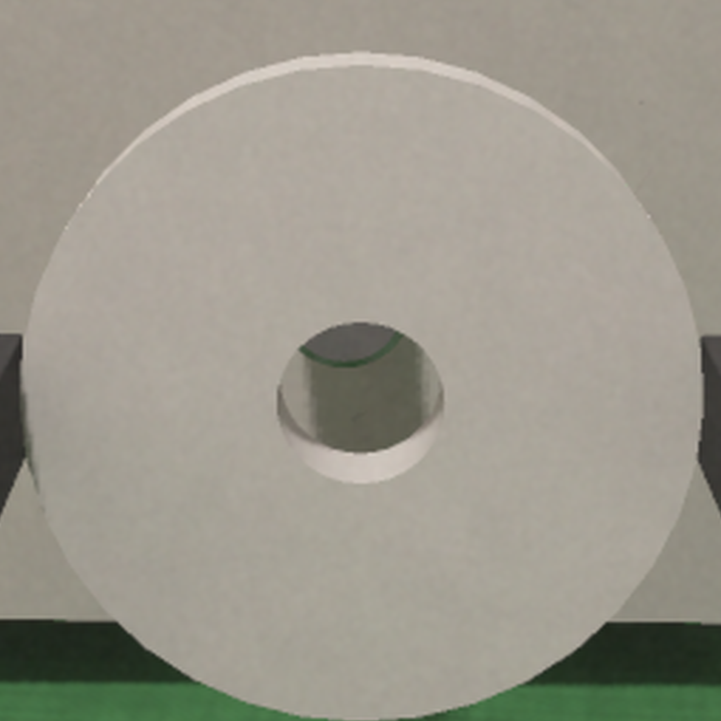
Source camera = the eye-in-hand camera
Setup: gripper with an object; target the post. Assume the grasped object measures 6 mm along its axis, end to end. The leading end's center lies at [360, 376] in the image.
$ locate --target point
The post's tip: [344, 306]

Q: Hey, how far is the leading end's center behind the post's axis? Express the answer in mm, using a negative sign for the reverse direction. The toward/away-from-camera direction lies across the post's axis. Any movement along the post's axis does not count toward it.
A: -0.2
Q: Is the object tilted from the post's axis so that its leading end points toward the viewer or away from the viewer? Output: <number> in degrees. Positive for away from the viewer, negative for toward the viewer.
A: 1.8
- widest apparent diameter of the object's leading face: 654 px
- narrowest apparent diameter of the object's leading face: 625 px
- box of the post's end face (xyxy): [287, 251, 401, 360]
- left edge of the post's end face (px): [286, 305]
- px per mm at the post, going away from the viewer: 12.3
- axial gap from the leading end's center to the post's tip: 17.5 mm
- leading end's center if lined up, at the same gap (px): [342, 379]
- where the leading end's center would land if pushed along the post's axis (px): [360, 303]
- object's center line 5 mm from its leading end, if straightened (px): [360, 400]
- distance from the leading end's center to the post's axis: 1.3 mm
